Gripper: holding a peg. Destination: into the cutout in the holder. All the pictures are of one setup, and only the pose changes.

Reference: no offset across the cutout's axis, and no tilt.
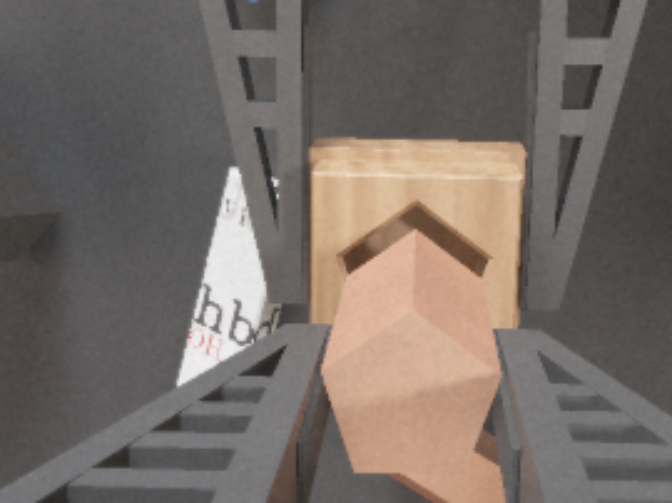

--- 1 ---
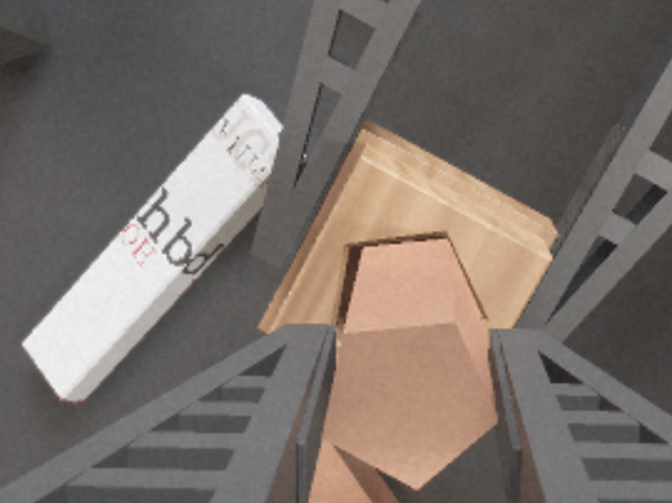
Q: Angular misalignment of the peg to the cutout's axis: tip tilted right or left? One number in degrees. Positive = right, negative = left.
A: 0
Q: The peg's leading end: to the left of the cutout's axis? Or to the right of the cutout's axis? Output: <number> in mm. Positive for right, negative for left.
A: +1
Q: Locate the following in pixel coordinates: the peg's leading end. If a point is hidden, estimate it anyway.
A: [411, 299]

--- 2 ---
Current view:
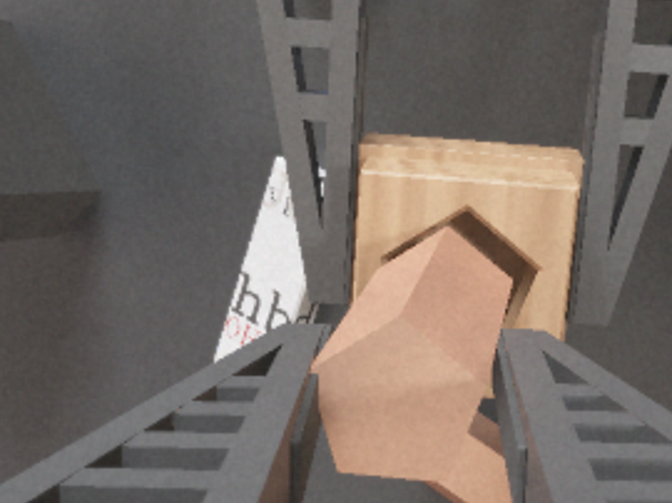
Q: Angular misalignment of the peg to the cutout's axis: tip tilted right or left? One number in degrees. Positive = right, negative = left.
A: +5
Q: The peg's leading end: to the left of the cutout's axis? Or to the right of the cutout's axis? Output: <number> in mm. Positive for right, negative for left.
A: -2
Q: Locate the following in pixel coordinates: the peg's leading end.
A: [443, 296]

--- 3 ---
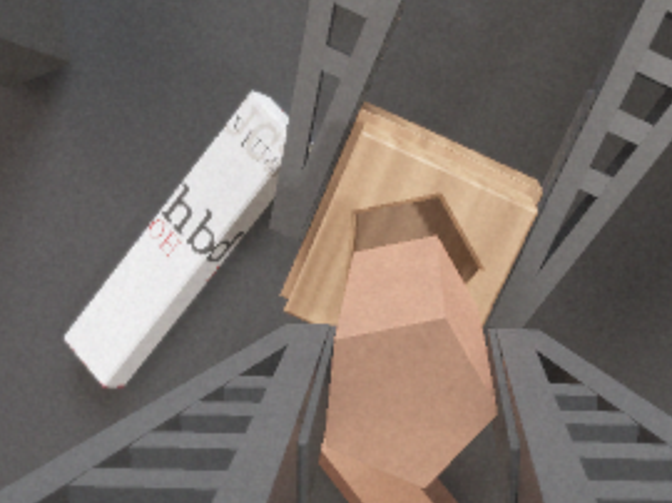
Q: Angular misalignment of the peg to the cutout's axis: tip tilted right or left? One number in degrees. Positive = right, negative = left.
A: 0
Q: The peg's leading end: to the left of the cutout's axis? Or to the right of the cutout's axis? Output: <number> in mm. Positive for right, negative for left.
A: 0
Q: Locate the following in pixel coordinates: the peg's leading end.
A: [407, 299]
